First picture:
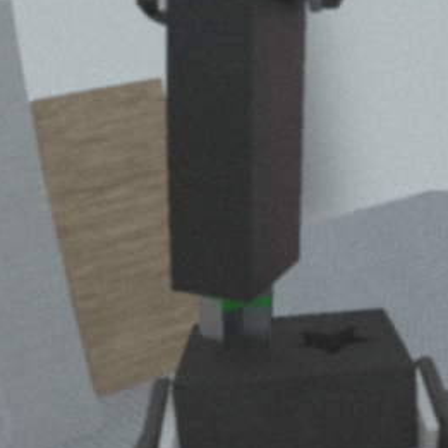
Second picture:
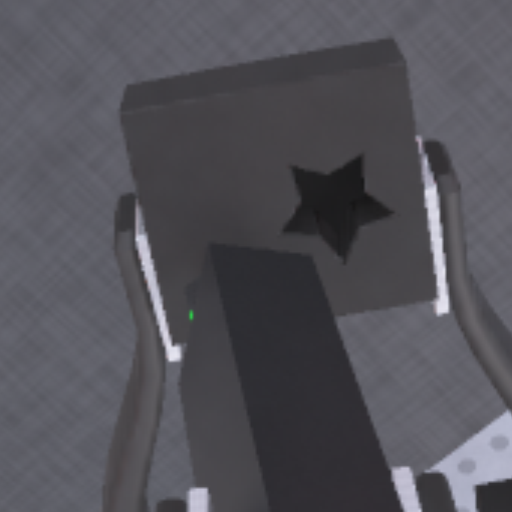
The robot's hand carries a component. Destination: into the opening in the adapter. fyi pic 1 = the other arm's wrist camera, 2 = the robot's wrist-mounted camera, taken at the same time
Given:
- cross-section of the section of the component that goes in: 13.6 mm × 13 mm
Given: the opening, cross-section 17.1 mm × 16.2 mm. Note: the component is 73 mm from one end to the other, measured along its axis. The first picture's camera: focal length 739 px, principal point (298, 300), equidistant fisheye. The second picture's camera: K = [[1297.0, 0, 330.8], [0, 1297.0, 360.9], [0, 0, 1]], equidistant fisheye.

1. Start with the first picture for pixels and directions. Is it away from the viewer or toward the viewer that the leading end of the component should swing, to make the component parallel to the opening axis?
Toward
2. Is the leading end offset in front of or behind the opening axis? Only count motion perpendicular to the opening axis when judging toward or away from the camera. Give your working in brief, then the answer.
The first picture: leading end at (239, 336), opening at (329, 339)
The second picture: leading end at (232, 277), opening at (334, 207)
Let g be the gap along the axis, d the offset away from the first picture's camera, and s the offset to the right in the first picture
s ≈ -16.5 mm
In the first picture it looks 1.5 mm out along the axis: 0.95 g + 0.3 d + 0.02 s = 1.5
In the second picture it looks 6.6 mm out along the axis: 0.35 g - 0.94 d + 0.05 s = 6.6
Solving: g = 4.0 mm, d = -6.4 mm
So: In front
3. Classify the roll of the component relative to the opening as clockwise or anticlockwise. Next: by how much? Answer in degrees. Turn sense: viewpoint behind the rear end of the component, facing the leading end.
22° clockwise
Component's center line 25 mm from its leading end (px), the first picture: (238, 200)
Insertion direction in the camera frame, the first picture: [0.07, 0.97, 0.24]
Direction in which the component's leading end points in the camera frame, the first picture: [-0.02, 0.93, 0.38]
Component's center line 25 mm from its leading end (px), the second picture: (256, 373)
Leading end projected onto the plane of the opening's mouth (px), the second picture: (232, 267)
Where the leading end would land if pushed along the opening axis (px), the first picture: (241, 357)
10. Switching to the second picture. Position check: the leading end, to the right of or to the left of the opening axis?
Left
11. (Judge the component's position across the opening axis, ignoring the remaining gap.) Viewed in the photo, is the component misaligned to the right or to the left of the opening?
Left
